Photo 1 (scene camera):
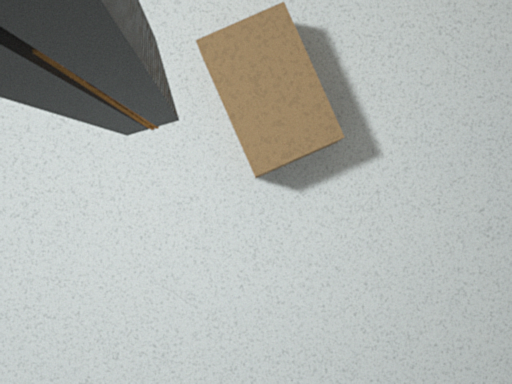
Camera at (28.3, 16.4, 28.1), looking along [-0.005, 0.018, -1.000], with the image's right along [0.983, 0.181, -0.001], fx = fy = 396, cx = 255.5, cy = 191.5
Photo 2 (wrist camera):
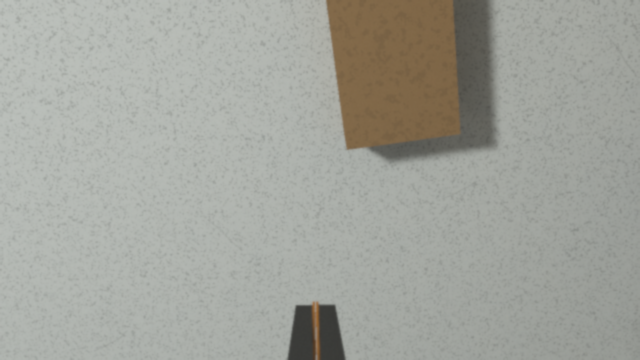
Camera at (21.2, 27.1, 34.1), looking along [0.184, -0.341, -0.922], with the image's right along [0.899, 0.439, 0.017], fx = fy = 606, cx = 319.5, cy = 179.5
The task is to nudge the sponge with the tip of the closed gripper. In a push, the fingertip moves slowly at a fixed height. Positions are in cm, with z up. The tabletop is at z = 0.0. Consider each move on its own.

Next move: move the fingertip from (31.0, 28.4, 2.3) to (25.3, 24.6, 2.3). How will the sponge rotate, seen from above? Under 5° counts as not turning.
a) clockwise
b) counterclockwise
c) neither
b

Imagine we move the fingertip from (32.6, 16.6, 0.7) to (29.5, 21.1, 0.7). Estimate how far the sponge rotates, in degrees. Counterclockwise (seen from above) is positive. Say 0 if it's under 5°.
0

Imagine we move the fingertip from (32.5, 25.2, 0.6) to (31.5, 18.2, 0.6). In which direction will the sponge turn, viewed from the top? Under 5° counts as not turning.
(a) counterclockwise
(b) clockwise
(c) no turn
b

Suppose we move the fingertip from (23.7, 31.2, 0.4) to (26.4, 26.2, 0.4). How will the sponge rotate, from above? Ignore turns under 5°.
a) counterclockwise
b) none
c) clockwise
b
